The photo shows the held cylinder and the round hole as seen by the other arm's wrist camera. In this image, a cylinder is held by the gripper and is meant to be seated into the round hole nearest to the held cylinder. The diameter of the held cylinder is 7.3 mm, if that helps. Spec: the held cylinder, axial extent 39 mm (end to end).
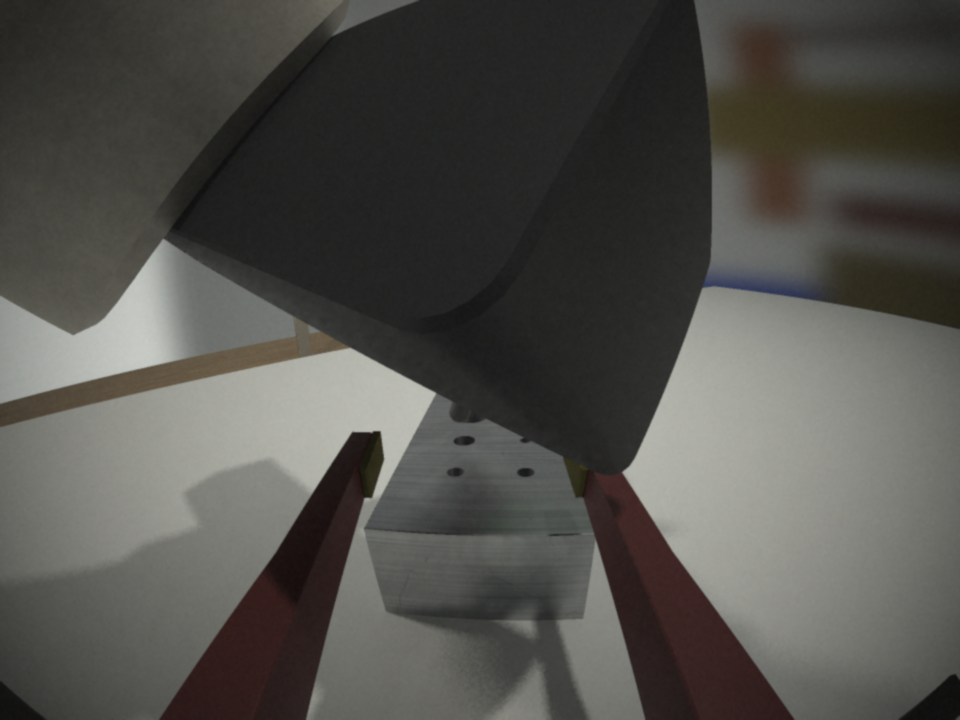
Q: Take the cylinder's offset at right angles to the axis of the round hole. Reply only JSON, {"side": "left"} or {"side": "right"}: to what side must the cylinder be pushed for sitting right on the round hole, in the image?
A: {"side": "right"}
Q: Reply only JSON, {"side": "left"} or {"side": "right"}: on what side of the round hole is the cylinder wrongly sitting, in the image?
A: {"side": "left"}
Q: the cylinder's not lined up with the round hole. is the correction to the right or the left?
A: to the right
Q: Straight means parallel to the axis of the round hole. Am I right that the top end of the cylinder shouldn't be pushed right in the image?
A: Yes
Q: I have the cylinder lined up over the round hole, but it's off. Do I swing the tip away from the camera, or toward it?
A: Away from the camera.
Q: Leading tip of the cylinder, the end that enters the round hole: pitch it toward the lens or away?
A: Away
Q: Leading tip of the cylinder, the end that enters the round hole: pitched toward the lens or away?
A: Toward the lens
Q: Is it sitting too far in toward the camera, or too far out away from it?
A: Too far in toward the camera
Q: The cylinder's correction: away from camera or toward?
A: Away from the camera.
